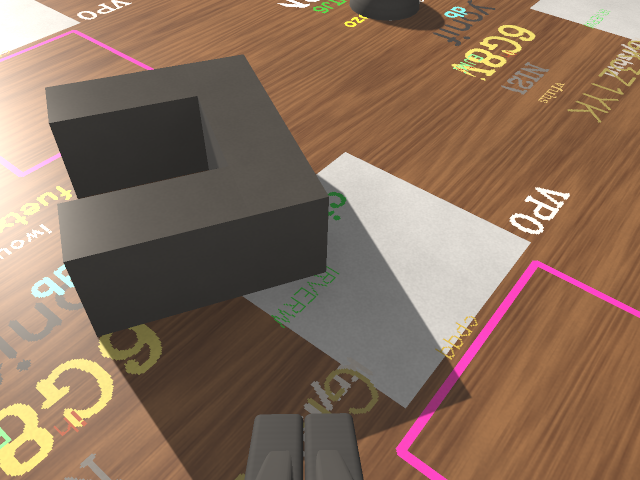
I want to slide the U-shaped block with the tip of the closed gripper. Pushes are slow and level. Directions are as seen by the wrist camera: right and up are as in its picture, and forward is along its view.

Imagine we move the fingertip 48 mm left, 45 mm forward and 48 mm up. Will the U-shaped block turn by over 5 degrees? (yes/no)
yes

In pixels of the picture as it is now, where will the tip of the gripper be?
(135, 206)

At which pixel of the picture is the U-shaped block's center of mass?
(196, 172)

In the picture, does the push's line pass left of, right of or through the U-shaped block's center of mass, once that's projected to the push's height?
Left of it

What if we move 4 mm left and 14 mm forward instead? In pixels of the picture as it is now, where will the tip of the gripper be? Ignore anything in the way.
(287, 414)

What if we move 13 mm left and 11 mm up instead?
(238, 381)

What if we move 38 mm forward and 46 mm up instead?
(307, 211)
